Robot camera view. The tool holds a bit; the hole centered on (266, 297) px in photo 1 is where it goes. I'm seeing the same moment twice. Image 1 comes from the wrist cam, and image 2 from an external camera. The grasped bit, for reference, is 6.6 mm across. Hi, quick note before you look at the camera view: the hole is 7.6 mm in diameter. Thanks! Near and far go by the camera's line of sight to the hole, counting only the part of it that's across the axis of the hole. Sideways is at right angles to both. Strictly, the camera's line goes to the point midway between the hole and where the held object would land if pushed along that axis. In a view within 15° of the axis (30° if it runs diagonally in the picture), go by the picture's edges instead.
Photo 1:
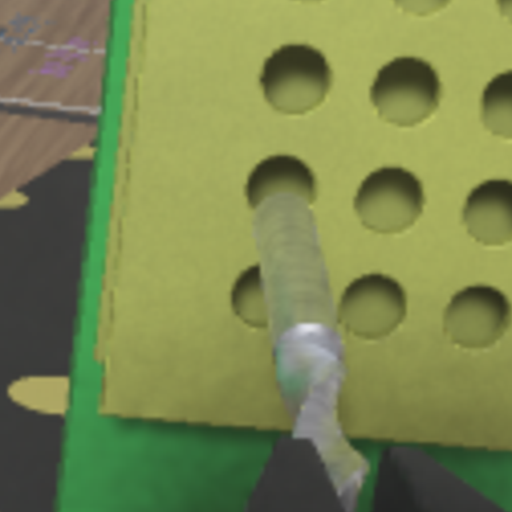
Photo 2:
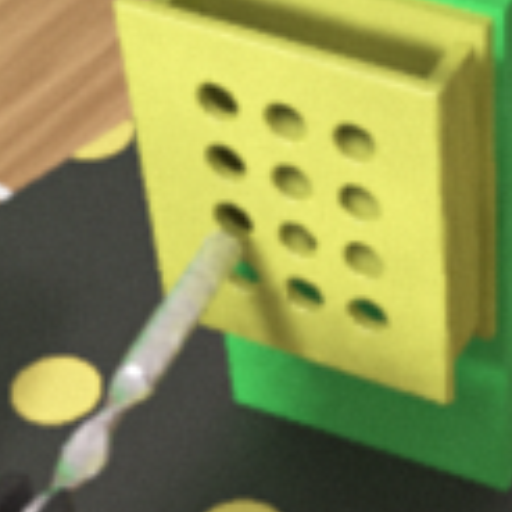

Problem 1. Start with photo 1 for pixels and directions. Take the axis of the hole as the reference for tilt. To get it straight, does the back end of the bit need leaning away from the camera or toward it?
Toward the camera

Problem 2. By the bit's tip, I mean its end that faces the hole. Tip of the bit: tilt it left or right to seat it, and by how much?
Left by 5.4°

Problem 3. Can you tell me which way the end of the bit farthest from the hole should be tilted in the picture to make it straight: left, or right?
Right

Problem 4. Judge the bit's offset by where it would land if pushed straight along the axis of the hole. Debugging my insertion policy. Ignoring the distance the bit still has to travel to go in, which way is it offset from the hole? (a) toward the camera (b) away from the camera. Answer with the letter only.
a

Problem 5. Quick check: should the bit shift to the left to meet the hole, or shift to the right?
It should shift to the left.

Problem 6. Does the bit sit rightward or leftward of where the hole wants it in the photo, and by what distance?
Rightward, 5.0 mm
